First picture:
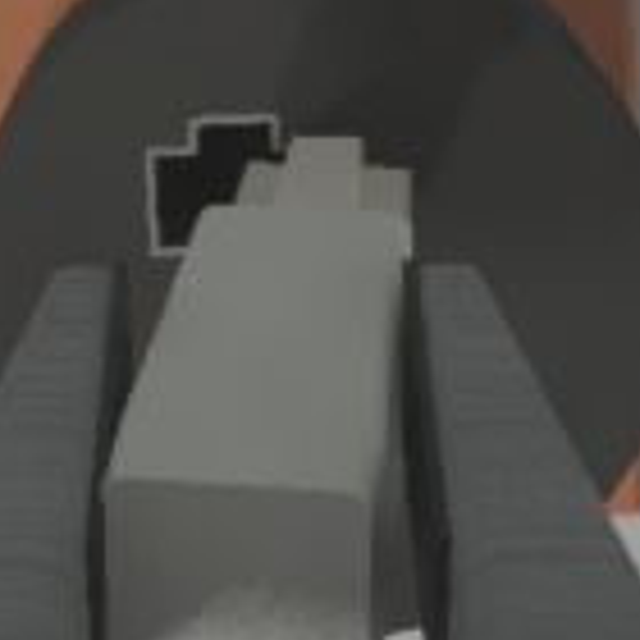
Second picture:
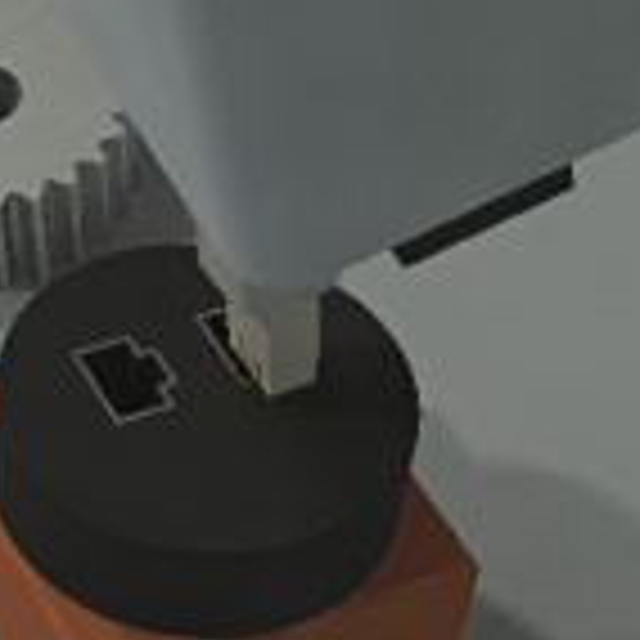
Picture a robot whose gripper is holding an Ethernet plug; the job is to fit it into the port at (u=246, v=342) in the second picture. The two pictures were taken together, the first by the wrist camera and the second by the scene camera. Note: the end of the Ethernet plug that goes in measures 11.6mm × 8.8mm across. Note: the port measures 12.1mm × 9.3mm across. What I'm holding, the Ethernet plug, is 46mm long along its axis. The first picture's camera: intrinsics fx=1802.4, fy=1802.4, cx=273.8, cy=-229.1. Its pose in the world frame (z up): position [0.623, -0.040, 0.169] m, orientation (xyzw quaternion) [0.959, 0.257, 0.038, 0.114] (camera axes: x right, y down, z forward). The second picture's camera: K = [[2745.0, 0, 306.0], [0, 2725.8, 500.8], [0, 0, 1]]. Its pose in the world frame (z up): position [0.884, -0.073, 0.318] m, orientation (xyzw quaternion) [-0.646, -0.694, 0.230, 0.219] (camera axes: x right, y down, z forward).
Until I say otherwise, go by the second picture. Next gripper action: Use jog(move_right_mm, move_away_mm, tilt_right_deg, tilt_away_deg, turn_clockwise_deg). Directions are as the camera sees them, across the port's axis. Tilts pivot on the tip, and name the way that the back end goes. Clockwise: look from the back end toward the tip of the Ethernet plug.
jog(-3.8, 5.5, 9, -4, -2)
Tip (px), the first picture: (328, 206)
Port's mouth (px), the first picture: (237, 198)
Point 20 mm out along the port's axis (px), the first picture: (233, 305)
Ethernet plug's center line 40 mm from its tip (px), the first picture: (252, 541)
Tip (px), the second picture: (272, 363)
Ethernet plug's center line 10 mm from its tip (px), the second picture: (270, 303)
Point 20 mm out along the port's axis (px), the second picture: (263, 231)
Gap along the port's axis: 2.6 mm
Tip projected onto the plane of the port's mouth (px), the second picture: (270, 377)
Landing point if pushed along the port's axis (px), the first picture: (327, 194)
